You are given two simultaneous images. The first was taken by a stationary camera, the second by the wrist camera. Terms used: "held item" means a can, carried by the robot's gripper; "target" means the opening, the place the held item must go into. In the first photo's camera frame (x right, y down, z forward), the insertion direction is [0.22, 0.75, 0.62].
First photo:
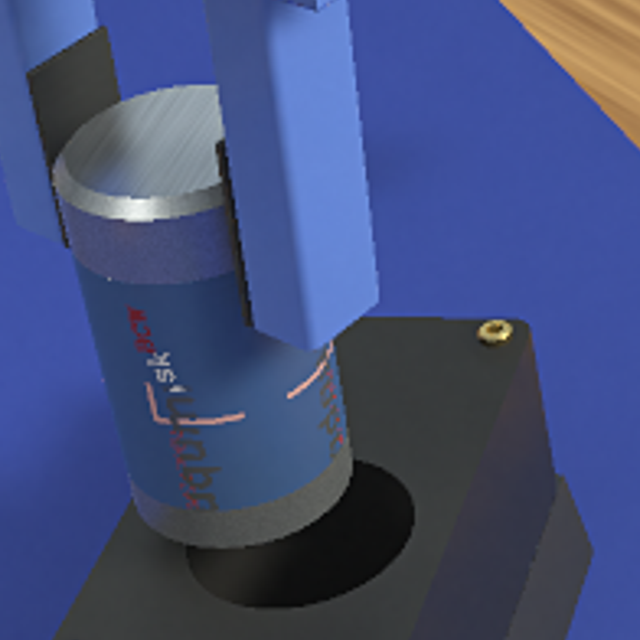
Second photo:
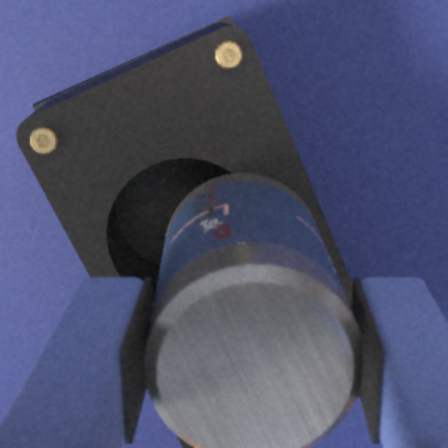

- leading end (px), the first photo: (244,485)
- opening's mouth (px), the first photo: (299,530)
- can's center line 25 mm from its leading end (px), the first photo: (216,352)
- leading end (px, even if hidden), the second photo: (242,245)
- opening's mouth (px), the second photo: (185,236)
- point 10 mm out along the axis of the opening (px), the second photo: (186,249)
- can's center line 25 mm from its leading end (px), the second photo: (246,287)
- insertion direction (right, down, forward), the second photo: [-0.10, -0.32, 0.94]
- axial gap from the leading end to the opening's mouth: 2.8 mm
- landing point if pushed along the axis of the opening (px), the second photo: (241,242)
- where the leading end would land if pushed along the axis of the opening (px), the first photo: (248,499)
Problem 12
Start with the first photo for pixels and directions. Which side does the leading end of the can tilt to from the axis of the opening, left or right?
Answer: left
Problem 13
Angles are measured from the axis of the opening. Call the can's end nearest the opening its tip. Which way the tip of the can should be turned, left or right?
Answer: It should be turned to the right.
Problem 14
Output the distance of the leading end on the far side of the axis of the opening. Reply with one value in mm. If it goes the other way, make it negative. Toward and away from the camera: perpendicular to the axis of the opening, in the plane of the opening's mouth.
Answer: 10.8
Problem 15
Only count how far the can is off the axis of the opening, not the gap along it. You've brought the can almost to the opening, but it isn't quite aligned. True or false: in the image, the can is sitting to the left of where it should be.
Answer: True
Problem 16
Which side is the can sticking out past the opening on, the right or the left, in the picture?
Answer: left
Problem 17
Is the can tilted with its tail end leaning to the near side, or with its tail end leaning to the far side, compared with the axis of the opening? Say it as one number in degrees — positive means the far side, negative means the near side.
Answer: -1
